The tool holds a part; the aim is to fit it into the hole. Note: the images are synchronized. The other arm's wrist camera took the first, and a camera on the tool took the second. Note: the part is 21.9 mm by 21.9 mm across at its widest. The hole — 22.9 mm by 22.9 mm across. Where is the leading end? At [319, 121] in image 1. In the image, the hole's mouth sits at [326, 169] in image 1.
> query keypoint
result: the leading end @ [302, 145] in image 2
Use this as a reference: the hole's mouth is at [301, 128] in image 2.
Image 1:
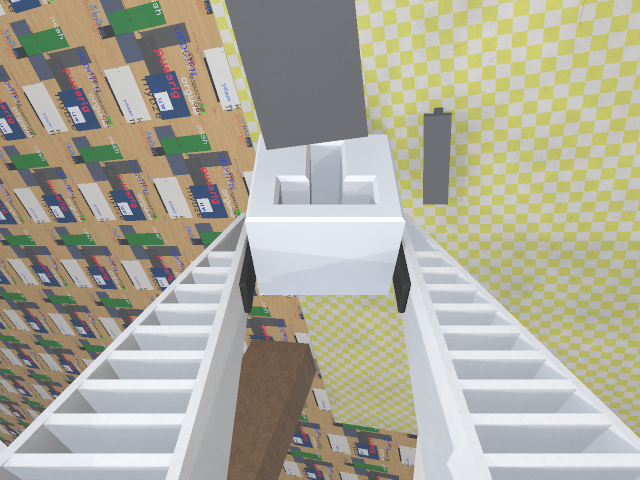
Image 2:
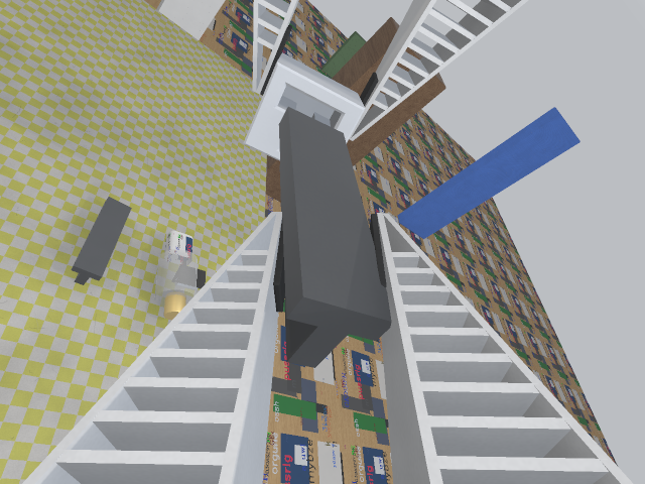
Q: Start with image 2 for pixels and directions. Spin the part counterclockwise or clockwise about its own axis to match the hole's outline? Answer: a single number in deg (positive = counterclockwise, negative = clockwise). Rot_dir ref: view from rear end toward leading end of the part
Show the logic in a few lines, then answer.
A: Across its leading end, its midline runs from [274, 133] to [328, 157]
Matched to the hole, that would run from [273, 133] to [328, 156]
So it's rolled about 2° clockwise
So: 2
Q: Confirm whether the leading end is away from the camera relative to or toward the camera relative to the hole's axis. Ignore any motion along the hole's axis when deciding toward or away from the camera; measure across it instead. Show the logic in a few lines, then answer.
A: Image 2: leading end at [302, 145], hole at [301, 128]
Image 1: leading end at [319, 121], hole at [326, 169]
Let g be the gap along the axis, d the offset away from image 2's camera, and s the offset to the right in image 2
s ≈ 0.8 mm
In image 2 it looks 6.0 mm out along the axis: 0.26 g + 0.97 d - 0.01 s = 6.0
In image 1 it looks 11.1 mm out along the axis: 0.77 g + 0.59 d - 0.23 s = 11.1
Solving: g = 12.5 mm, d = 2.9 mm
So: away
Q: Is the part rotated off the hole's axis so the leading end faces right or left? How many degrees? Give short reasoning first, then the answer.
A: Leading end at [302, 145]
50 mm back along its center line: [313, 239]
If it were straight, that would be at [297, 204]
The difference has a component of 19.1 px right
At about 3.8 px/mm, that's 19.1 / 3.8 = 5.0 mm
Its rear end leans asin(5.0 / 50) = 6° that way, so its leading end points left
So: left, 6 degrees
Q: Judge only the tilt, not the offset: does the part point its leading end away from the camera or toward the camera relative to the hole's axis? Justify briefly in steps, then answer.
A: If it were straight, the part would be seen about 17° from end-on
It's seen about 30° from end-on
Its rear end leans 30 - 17 = 13° away from the camera, so its leading end points toward the camera
So: toward
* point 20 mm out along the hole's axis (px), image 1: [327, 96]
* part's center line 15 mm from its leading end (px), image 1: [306, 53]
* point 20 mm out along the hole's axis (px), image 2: [299, 143]
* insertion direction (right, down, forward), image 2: [-0.02, -0.51, 0.86]
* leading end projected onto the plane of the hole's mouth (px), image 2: [302, 135]
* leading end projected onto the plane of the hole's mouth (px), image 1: [319, 163]
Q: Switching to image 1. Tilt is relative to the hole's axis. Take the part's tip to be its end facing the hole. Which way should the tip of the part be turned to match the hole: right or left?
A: Left
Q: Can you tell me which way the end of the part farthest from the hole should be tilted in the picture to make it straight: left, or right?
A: Right
